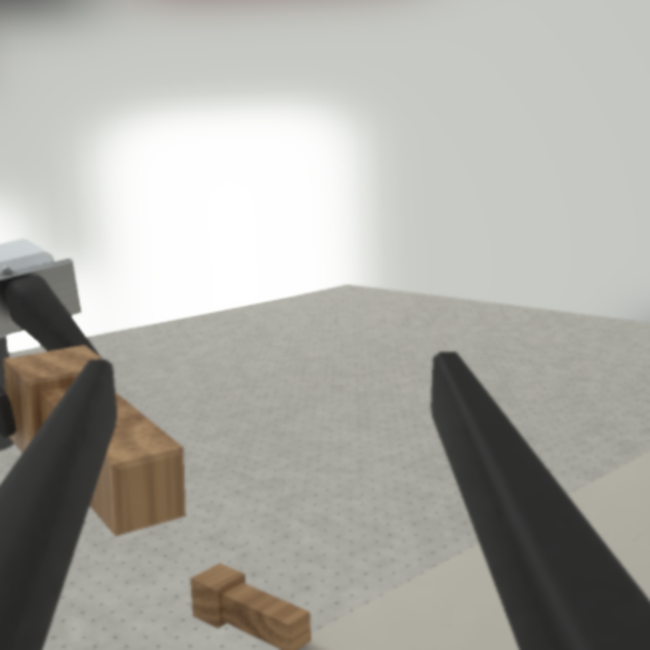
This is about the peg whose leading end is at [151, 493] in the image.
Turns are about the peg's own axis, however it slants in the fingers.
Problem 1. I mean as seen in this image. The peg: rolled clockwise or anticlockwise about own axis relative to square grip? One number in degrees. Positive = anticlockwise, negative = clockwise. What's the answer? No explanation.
-7
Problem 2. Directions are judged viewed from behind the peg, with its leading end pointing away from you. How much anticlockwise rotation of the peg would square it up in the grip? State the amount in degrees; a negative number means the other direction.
-7
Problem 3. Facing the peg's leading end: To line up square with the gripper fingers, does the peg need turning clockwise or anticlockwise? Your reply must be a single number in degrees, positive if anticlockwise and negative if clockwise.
7
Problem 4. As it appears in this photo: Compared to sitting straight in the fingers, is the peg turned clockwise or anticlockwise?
Clockwise
